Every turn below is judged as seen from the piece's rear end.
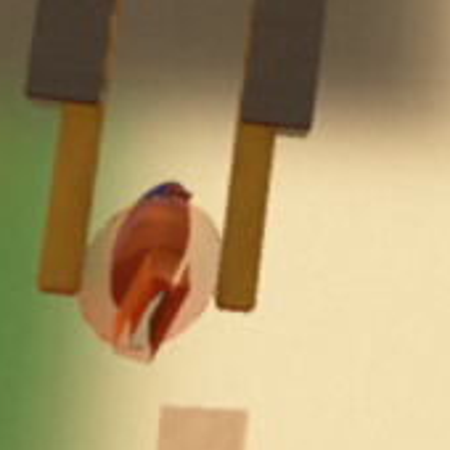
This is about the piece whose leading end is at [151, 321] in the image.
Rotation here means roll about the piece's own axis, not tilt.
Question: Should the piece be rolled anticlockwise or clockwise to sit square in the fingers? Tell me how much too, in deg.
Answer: Clockwise, 19 degrees
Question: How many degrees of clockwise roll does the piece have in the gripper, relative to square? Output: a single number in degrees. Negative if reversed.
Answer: -19
